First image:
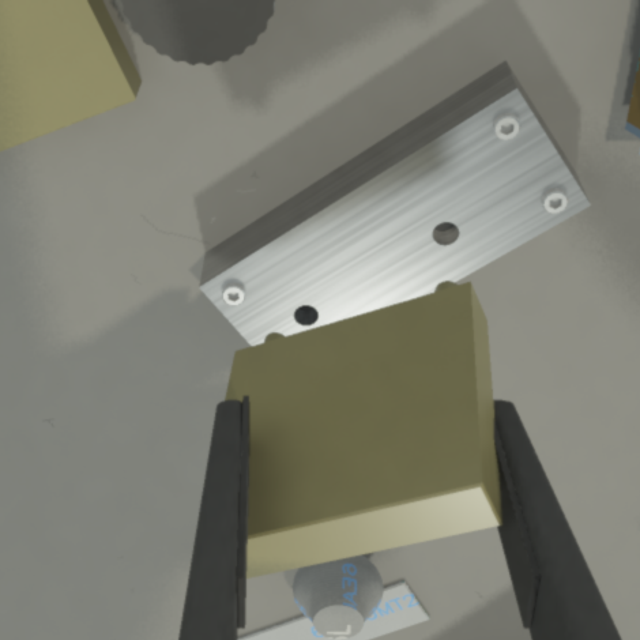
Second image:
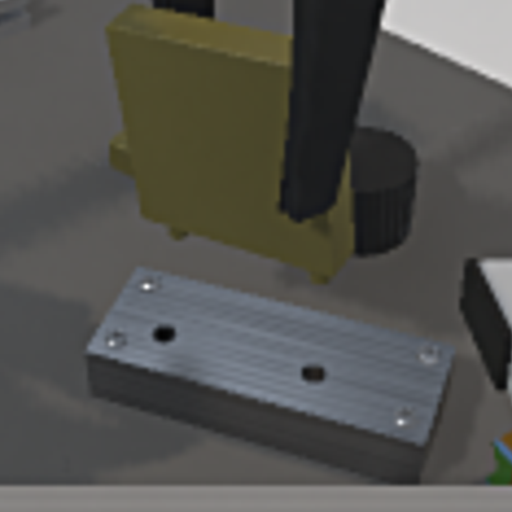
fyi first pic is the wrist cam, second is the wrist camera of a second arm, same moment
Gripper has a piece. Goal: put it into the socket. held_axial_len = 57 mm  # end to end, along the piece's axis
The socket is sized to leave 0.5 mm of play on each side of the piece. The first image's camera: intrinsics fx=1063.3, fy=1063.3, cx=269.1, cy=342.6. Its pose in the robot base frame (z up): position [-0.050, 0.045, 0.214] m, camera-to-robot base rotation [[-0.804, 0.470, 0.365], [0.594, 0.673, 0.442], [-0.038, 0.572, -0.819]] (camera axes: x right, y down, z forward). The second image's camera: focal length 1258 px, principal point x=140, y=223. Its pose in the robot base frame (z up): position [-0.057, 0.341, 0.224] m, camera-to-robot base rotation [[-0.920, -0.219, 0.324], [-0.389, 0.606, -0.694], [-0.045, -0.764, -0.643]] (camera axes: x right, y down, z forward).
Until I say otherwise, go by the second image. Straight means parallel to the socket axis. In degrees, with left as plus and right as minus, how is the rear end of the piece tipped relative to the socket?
+6°

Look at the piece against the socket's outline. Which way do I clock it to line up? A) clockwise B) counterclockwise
B

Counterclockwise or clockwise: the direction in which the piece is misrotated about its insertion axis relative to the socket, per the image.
clockwise

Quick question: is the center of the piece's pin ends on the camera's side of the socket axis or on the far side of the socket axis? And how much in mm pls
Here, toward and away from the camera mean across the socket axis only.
far side, 6.5 mm

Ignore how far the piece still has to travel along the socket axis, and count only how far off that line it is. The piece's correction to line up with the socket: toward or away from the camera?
Toward

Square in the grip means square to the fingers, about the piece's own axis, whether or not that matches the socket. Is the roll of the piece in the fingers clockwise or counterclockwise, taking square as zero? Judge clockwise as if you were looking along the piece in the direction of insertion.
counterclockwise

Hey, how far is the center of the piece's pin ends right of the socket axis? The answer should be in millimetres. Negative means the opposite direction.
2.1

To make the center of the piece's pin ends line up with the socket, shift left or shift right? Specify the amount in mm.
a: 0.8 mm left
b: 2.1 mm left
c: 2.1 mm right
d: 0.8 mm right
b

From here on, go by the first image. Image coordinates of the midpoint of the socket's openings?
x=374, y=275

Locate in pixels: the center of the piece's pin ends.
x=359, y=315

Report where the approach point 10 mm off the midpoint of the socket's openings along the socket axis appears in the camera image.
x=376, y=300

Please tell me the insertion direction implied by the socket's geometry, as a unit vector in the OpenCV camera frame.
[0.04, -0.57, 0.82]

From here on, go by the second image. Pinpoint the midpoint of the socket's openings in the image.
x=237, y=353

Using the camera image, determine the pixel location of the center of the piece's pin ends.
x=247, y=256

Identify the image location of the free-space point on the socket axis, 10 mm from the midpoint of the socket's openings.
x=237, y=322

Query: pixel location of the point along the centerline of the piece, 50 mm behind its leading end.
x=222, y=63

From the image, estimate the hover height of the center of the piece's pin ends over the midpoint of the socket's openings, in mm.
23.8 mm

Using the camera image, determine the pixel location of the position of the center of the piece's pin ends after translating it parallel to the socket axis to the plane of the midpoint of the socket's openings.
x=246, y=333

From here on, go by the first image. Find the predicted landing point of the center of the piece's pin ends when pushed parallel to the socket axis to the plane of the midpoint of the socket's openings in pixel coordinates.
x=355, y=253

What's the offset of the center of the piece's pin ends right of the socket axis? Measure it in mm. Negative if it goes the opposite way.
-3.6
